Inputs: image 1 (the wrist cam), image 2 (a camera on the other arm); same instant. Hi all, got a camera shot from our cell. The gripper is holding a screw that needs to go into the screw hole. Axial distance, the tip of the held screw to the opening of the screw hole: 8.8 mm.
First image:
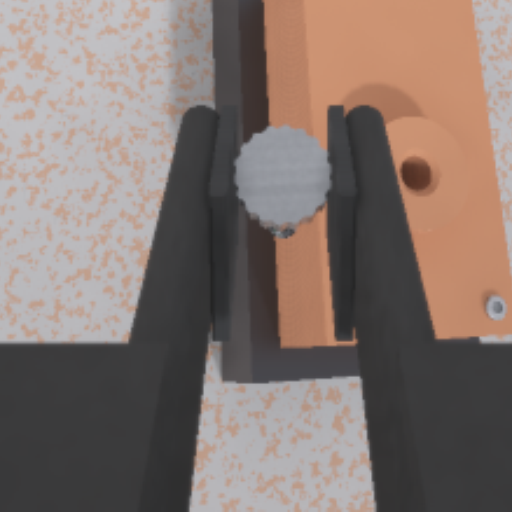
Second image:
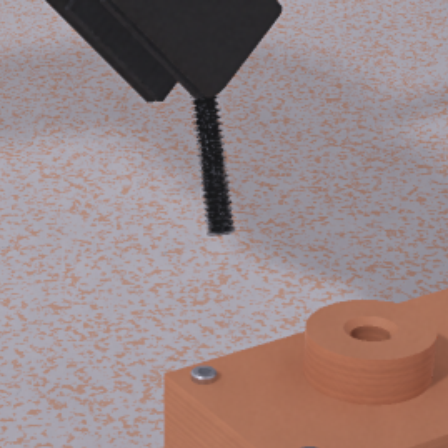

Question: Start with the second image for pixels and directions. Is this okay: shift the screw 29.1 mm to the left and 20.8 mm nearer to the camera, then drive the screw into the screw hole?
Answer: No. That move goes the wrong way. Swing the screw's tail end 9° to the right and 16° nearer to the camera, pivoting on its leading end. Move the screw 29.1 mm to the right and 20.8 mm nearer to the camera. Then push it straight in.

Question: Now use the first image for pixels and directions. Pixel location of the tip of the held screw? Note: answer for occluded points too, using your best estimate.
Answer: [282, 222]

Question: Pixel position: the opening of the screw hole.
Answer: [418, 172]

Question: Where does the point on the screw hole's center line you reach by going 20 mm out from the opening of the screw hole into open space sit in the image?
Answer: [465, 154]

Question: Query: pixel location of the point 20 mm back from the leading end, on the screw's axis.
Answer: [282, 203]

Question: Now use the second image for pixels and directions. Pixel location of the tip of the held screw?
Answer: [221, 233]

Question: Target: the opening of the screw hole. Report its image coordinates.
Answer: [370, 328]

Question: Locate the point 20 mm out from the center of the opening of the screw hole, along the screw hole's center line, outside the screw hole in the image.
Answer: [379, 228]

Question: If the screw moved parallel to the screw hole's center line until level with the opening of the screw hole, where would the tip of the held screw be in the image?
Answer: [220, 274]

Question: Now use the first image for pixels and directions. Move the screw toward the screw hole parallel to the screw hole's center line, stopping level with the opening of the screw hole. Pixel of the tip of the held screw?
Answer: [268, 228]

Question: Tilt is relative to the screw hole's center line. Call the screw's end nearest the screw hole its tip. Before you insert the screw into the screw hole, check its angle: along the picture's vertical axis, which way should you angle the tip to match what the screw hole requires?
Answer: Up

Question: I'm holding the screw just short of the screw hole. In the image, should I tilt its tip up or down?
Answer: Up
